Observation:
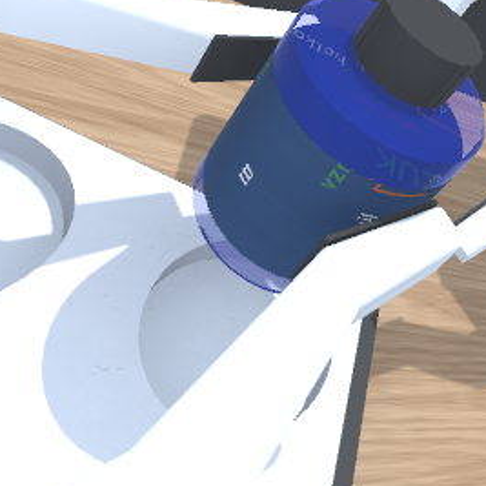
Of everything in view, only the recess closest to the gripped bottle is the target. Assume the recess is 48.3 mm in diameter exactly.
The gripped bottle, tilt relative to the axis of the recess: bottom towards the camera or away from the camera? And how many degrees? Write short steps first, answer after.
If it were straight, the gripped bottle would be seen about 43° from end-on
It's seen about 43° from end-on
Its top leans 43 - 43 = 0°
Answer: 0°
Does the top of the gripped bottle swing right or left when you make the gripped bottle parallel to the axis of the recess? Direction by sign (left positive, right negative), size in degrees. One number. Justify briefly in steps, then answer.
Bottom at (286, 210)
50 mm back along its center line: (399, 69)
If it were straight, that would be at (399, 69)
The difference has a component of 0.2 px right
At about 4.91 px/mm, that's 0.2 / 4.91 = 0.0 mm
Its top leans asin(0.0 / 50) = 0° that way
Answer: 0
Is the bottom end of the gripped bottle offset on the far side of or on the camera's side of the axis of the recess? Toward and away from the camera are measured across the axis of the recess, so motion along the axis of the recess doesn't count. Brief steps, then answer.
Bottom at (286, 210), recess at (245, 327)
Gap along the axis ≈ 27.4 mm
Pushed straight in, it lands at (238, 270)
Its miss has a component of 39.1 px away from the camera
Scale that way ≈ 3.71 px/mm
Offset = 39.1 / 3.71 = 10.5 mm
Answer: far side
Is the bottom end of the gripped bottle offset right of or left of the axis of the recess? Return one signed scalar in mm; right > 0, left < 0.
-10.6
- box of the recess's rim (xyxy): [138, 240, 333, 438]
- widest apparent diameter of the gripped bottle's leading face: 174 px
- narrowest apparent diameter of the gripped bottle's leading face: 137 px
